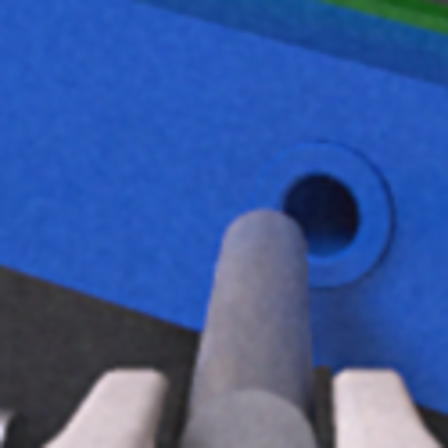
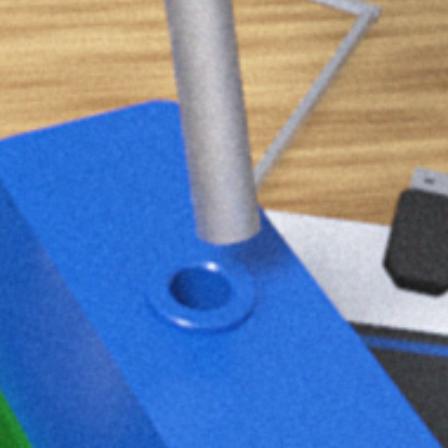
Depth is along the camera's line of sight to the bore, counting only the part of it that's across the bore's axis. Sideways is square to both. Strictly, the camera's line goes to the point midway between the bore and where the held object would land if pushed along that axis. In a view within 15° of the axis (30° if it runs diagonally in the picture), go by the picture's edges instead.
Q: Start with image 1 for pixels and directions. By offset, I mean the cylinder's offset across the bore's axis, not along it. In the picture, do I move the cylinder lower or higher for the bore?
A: Move it higher in the picture.
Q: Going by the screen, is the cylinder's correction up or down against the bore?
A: The correction is up on the screen.
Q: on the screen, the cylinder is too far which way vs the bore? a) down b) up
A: a
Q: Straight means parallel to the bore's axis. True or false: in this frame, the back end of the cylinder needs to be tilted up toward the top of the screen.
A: True
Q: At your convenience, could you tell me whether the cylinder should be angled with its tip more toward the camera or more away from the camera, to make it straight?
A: Toward
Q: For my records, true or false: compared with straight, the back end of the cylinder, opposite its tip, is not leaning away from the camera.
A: True
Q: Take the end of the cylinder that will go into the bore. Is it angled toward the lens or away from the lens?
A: Away from the lens
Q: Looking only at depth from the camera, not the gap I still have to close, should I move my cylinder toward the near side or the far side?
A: Toward the near side.
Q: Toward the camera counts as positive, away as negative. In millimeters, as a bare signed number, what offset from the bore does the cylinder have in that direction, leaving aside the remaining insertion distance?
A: -2.8
